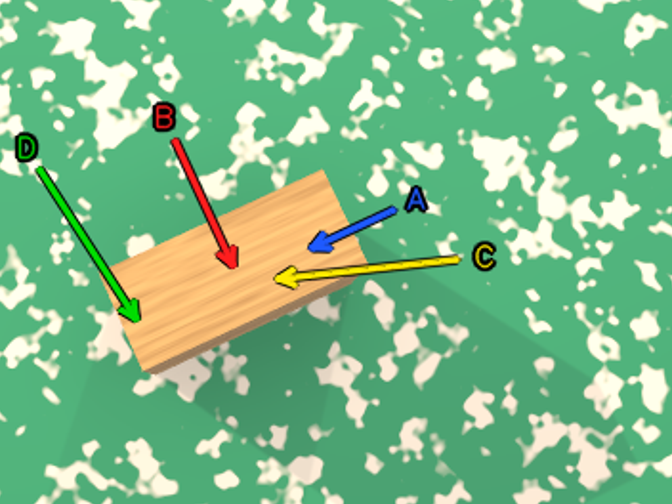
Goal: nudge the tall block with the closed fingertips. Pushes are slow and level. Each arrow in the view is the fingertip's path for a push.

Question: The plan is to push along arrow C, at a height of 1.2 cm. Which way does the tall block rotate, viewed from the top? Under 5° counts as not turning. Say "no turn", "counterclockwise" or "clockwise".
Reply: no turn
